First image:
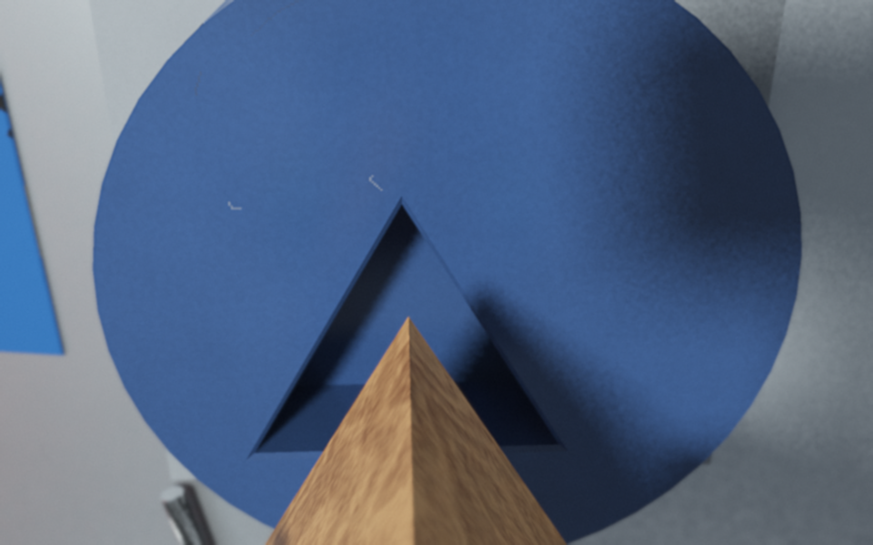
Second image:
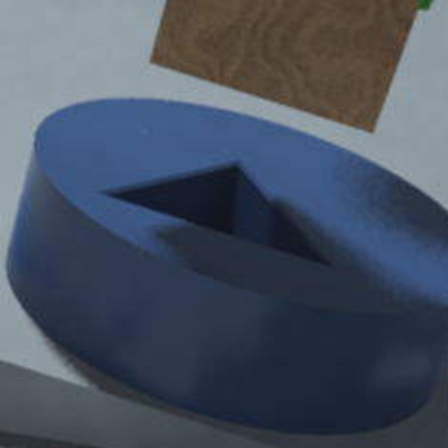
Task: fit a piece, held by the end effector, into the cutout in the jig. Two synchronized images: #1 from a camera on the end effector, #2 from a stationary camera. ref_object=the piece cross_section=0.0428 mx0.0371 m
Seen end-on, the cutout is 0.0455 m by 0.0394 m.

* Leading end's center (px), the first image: (412, 502)
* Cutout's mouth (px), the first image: (406, 377)
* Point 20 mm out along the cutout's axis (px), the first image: (407, 467)
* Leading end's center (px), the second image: (267, 79)
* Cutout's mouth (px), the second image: (224, 205)
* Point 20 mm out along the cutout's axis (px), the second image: (254, 110)
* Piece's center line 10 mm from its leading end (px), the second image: (283, 28)
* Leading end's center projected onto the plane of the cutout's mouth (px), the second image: (227, 206)
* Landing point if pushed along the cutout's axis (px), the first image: (409, 377)

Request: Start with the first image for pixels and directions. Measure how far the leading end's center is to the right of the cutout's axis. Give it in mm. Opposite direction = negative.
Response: +0.5

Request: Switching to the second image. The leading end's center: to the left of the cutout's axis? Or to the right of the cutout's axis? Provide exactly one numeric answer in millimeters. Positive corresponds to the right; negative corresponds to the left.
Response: +0.5
